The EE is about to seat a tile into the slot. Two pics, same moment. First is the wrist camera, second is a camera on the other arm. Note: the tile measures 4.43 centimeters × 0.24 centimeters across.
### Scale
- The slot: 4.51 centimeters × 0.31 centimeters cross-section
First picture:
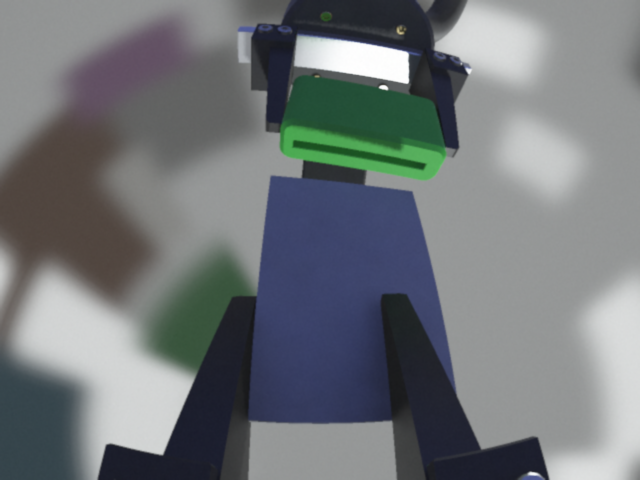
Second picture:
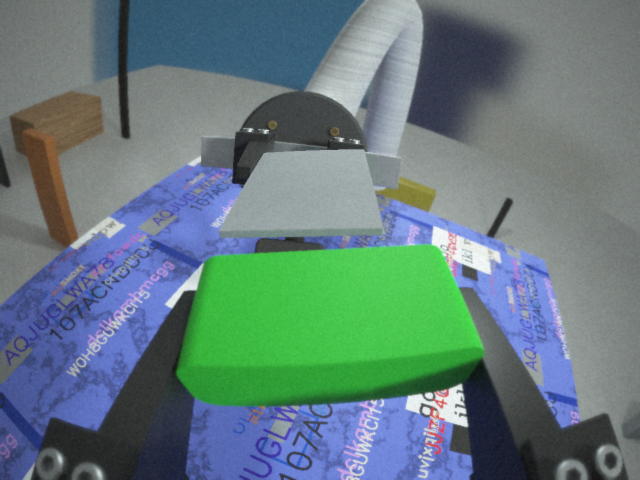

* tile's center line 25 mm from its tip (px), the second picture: (306, 192)
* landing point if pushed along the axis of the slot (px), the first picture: (345, 154)
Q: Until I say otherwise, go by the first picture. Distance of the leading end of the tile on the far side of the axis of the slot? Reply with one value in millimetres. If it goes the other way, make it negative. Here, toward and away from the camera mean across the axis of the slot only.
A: 0.1
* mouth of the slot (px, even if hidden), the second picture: (320, 272)
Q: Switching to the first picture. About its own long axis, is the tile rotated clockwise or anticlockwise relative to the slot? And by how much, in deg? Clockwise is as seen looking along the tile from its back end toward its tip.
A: clockwise, 1 deg
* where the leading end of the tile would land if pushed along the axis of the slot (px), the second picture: (299, 270)
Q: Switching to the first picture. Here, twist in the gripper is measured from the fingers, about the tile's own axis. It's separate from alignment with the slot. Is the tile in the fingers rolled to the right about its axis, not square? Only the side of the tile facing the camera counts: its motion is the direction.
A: yes
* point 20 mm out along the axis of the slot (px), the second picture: (316, 220)
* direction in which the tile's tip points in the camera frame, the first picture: [-0.02, -0.79, 0.61]
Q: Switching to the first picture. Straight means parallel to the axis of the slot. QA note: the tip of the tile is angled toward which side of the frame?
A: Left
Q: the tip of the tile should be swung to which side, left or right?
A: right
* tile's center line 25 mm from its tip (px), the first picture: (349, 252)
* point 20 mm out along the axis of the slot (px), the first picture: (359, 202)
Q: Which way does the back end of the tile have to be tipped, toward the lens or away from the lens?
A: Away from the lens
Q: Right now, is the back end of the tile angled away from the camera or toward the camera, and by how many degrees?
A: Toward the camera, 6 degrees
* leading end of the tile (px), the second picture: (298, 233)
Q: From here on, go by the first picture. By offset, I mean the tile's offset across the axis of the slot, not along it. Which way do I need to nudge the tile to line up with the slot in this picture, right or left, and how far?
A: Right, 5.1 mm
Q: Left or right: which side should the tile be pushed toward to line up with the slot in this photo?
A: right
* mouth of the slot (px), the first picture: (360, 154)
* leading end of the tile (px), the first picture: (343, 185)
